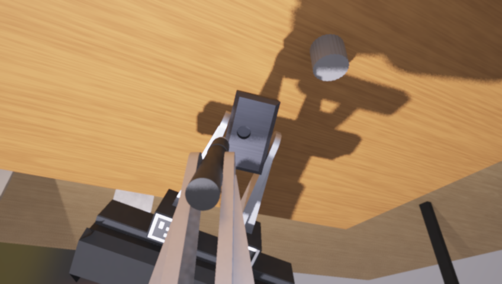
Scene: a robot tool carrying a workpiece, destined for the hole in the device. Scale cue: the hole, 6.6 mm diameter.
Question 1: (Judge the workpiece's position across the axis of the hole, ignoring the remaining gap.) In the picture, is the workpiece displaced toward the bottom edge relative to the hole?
Yes
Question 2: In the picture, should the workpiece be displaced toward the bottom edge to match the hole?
No
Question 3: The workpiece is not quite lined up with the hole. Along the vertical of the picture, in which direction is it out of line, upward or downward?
Downward
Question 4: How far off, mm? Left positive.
9.4 mm
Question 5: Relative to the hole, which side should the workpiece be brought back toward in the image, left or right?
Right
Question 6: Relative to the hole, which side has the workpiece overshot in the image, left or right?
Left
